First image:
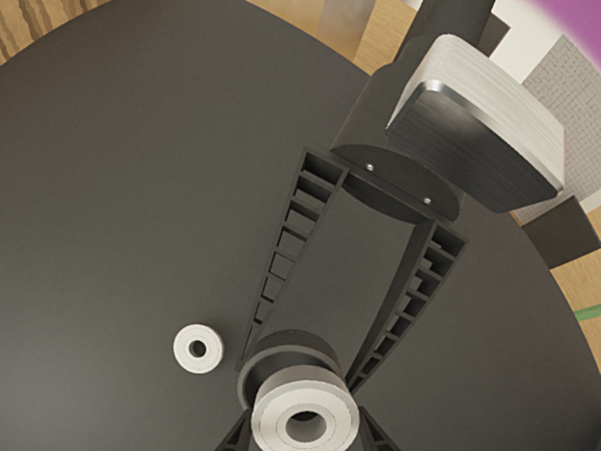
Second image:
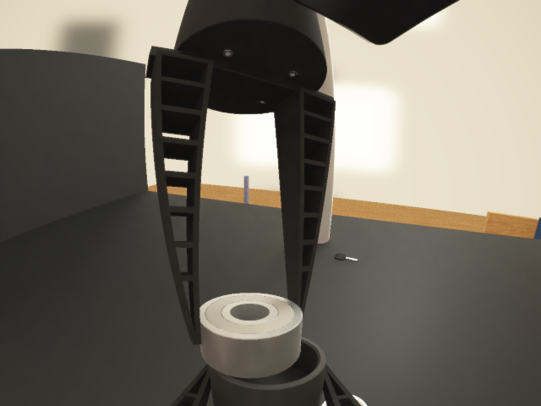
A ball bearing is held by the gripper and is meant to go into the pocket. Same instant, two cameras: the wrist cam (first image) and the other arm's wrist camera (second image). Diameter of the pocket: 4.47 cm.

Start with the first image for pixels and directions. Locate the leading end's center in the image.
(303, 406)
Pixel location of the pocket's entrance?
(291, 394)
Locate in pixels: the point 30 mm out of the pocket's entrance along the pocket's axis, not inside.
(289, 432)
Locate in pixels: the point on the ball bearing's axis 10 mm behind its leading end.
(304, 417)
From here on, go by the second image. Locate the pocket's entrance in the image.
(267, 354)
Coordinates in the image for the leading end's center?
(250, 347)
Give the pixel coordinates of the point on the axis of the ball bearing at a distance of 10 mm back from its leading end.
(250, 328)
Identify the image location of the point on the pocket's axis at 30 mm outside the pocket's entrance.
(268, 292)
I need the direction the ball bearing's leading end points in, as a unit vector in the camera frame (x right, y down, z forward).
[-0.01, 1.00, 0.01]
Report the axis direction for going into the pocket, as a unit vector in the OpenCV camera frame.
[-0.02, 1.00, -0.09]
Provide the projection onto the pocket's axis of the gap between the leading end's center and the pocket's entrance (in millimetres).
2 mm
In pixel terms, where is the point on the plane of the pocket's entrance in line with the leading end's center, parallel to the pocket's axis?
(250, 351)
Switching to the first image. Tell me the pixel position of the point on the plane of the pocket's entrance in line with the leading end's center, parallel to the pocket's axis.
(303, 404)
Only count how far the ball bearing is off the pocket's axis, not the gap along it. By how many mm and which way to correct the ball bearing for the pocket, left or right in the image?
6 mm left
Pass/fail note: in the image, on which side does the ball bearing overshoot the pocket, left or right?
Right
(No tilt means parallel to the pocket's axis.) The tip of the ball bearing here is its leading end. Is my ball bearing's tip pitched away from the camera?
Yes.
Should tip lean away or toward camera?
toward
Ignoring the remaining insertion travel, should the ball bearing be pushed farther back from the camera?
No.
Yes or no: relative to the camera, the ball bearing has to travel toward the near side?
Yes
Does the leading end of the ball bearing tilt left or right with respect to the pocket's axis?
Left
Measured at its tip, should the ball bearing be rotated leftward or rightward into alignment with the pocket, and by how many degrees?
Rightward, 3°
